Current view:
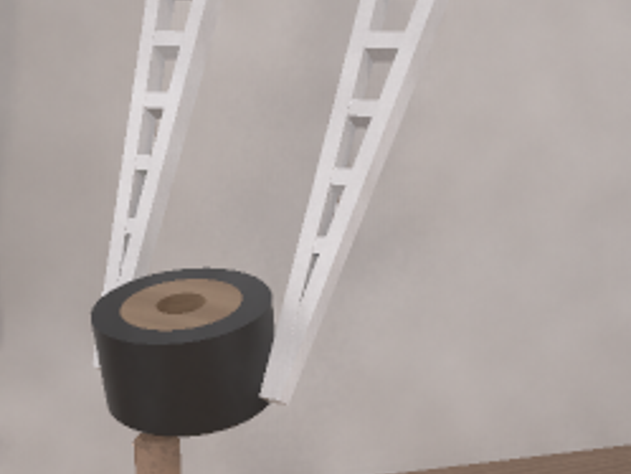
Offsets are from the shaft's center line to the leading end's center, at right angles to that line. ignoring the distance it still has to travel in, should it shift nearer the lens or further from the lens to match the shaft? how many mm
nearer the lens, 1.9 mm
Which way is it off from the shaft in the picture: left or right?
Right
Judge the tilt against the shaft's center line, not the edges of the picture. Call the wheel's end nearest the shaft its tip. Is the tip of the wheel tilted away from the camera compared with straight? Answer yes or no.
yes
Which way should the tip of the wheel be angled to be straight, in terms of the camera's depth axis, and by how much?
Toward the camera, 7°
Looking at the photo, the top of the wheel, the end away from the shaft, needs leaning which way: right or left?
right
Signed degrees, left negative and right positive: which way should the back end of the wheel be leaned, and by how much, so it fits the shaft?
+5°
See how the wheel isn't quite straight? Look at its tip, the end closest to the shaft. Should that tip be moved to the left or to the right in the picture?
Left
